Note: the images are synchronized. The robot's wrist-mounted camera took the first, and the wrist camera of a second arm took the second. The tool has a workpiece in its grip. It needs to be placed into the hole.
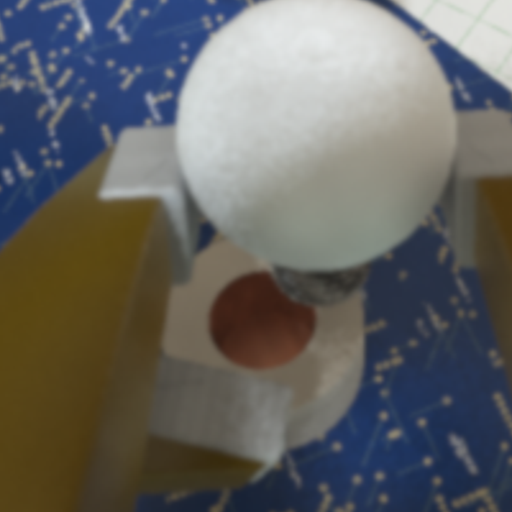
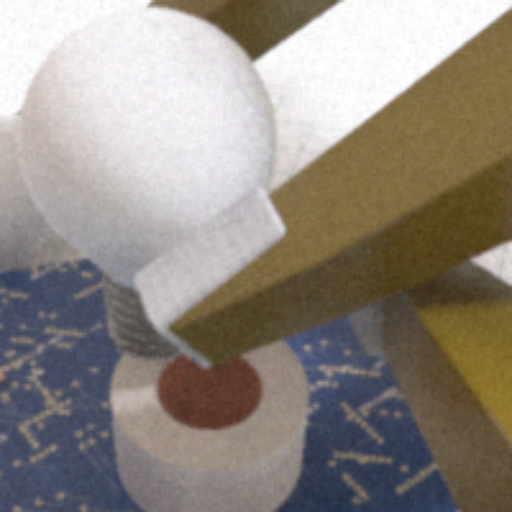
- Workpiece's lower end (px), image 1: (321, 262)
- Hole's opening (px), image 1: (262, 318)
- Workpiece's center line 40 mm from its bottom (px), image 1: (316, 89)
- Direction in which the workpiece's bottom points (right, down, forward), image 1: [-0.06, 0.52, 0.85]
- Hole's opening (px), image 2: (209, 388)
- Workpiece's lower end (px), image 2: (156, 327)
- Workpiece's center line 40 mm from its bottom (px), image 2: (145, 83)
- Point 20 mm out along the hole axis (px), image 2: (210, 286)
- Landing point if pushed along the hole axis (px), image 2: (157, 353)
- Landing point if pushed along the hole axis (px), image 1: (322, 280)

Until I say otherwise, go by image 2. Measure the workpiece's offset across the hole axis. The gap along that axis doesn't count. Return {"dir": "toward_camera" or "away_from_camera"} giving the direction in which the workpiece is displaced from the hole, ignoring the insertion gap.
{"dir": "away_from_camera"}

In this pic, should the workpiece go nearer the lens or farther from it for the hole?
Nearer

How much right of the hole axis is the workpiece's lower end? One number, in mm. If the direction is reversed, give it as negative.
-7.3

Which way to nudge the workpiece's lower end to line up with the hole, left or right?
Right

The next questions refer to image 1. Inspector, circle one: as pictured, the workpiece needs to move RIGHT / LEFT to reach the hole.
Left
